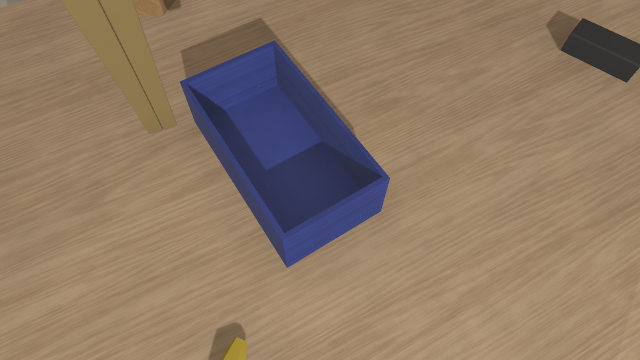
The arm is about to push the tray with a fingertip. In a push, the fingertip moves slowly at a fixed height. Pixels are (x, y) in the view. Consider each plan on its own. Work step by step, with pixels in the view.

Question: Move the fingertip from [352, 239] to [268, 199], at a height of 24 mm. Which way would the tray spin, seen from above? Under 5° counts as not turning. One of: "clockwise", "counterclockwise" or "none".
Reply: Center of mass: [281, 151]
Looking along the push, its line passes 48 mm left of the center of mass.
Pushing on the left turns it clockwise.
Answer: clockwise

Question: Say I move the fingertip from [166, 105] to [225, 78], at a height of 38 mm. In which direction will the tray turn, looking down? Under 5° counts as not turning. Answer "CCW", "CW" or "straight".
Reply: Center of mass: [281, 151]
Looking along the push, its line passes 85 mm left of the center of mass.
Pushing on the left turns it clockwise.
Answer: CW

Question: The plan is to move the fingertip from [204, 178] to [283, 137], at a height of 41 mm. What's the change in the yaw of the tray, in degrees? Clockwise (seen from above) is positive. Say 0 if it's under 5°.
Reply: Center of mass: [281, 151]
Looking along the push, its line passes 2 mm right of the center of mass.
That leaves almost no lever to turn it.
Answer: 0

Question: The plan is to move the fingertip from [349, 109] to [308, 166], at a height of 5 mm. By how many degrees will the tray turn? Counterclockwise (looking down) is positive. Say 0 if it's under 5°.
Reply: Center of mass: [281, 151]
Looking along the push, its line passes 23 mm left of the center of mass.
Pushing on the left turns it clockwise.
Answer: -20

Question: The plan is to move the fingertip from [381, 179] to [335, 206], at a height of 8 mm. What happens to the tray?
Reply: Center of mass: [281, 151]
Looking along the push, its line passes 65 mm left of the center of mass.
Pushing on the left turns it clockwise.
Answer: It slides, and turns clockwise by about 20° (seen from above).

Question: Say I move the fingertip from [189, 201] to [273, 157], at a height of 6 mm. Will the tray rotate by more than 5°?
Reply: Center of mass: [281, 151]
Looking along the push, its line passes 7 mm left of the center of mass.
Pushing on the left turns it clockwise.
Answer: Yes.
